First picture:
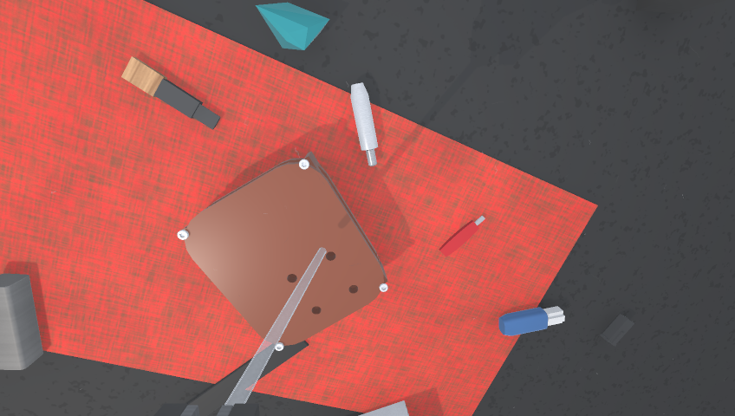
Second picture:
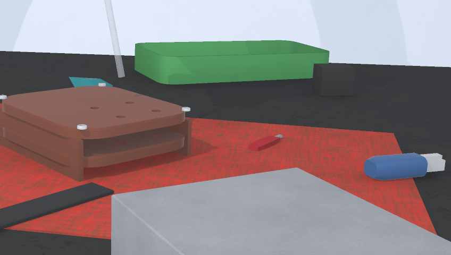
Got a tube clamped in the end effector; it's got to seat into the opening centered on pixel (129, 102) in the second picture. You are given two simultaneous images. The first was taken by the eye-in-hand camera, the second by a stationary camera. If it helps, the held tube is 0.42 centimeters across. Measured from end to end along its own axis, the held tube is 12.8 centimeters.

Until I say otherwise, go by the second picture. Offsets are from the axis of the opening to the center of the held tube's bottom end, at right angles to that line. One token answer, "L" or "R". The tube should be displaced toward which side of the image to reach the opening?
R

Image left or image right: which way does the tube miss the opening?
Image left

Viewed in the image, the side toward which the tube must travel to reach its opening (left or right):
Right

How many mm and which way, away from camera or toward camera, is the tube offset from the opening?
10 mm away from the camera.

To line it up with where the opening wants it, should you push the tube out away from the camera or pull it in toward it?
Pull in

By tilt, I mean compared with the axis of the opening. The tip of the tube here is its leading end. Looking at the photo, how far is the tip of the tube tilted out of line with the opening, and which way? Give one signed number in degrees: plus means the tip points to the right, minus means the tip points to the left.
10.8°

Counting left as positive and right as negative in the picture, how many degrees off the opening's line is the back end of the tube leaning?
10.8°
